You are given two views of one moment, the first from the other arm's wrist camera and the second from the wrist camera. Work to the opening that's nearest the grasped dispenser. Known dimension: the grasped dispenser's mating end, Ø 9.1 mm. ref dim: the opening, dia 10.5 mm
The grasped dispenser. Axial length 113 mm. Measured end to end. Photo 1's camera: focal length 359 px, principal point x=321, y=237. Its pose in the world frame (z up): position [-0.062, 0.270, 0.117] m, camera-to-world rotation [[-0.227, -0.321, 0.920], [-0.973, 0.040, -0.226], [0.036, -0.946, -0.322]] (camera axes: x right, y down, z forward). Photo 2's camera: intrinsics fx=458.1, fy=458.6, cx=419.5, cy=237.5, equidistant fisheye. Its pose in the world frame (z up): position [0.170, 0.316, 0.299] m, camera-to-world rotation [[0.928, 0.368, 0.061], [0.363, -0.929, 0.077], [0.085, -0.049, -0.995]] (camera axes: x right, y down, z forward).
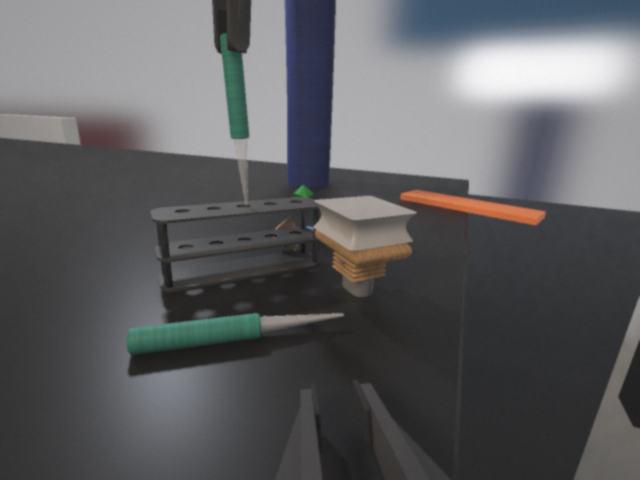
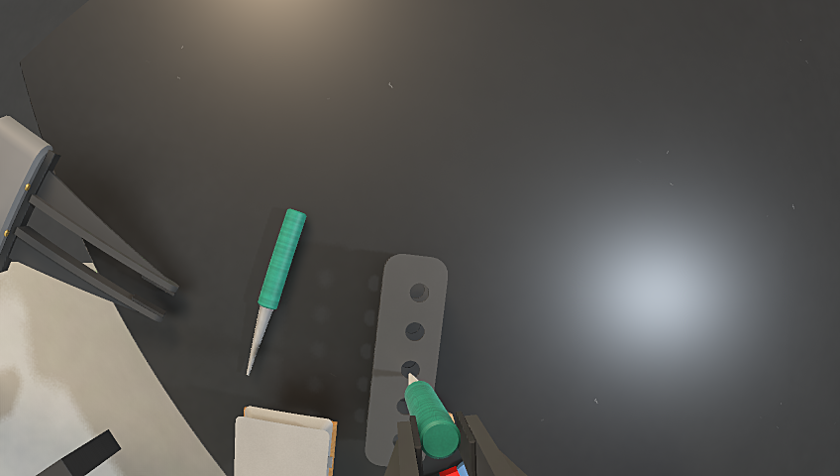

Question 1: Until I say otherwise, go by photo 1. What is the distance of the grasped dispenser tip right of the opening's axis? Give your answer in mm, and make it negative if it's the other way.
2.6
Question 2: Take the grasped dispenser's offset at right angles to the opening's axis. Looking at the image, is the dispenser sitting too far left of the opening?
No
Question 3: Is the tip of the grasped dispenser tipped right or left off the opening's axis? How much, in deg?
Right, 4 deg
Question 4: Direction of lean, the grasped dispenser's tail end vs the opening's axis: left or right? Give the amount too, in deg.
Left, 4 deg
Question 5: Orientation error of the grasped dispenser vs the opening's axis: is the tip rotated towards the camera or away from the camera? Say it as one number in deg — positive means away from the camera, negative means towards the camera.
0
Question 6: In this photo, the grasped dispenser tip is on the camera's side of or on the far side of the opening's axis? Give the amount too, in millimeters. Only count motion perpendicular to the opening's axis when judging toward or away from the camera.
Far side, 0.8 mm
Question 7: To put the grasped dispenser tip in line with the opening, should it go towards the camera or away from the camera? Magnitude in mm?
Towards, 0.8 mm
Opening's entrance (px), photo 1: x=243, y=205
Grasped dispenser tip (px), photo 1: x=246, y=204
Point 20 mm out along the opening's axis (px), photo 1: x=242, y=179
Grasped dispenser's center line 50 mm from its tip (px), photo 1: x=240, y=136
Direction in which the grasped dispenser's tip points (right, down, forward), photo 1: [0.03, 0.94, 0.34]
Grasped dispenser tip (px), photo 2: x=410, y=374
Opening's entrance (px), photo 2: x=410, y=369
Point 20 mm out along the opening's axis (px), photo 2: x=413, y=379
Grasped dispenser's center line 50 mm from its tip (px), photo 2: x=419, y=395
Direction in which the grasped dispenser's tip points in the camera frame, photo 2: [-0.11, 0.11, 0.99]
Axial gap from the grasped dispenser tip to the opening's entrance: 0.5 mm
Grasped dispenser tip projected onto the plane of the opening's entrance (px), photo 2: x=410, y=374
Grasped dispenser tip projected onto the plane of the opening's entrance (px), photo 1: x=246, y=205
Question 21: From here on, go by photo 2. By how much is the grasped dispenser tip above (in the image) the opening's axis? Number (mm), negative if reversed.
-2.7
